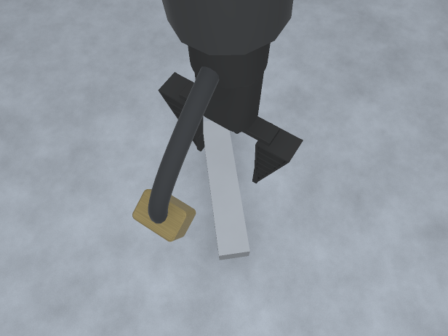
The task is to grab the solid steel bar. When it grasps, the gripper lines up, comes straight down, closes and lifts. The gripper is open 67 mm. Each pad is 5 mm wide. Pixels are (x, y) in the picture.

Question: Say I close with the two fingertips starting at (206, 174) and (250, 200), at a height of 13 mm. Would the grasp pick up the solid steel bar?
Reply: No
